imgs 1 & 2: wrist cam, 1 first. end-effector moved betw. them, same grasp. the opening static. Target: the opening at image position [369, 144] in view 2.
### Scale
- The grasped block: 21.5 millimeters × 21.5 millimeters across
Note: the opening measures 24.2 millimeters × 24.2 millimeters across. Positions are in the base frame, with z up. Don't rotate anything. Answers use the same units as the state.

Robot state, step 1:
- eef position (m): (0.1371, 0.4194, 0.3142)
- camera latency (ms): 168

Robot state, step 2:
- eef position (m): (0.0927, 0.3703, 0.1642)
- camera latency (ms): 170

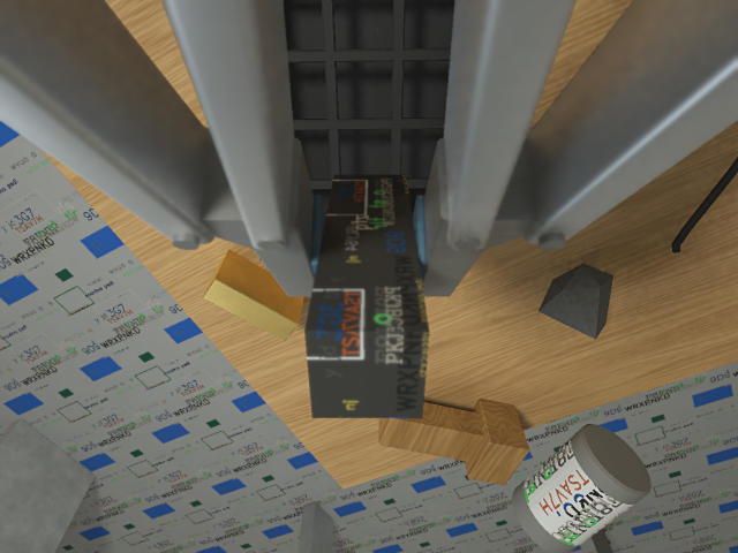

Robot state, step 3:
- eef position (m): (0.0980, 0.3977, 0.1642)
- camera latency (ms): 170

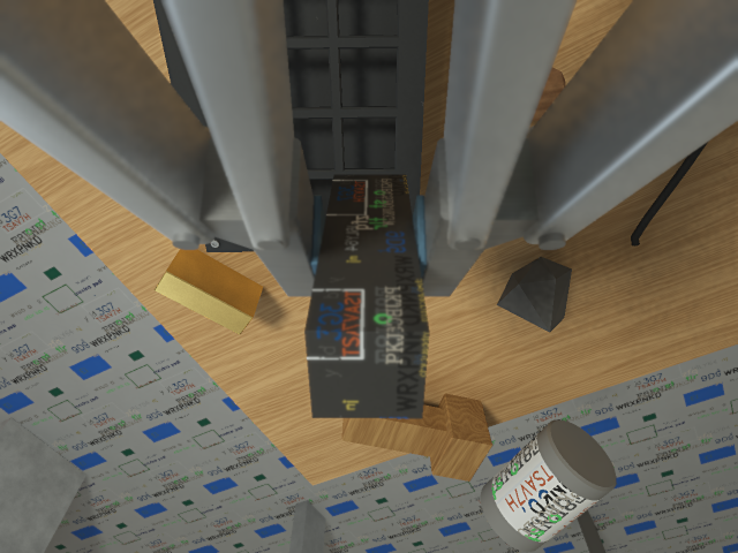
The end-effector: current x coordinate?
0.0980 m
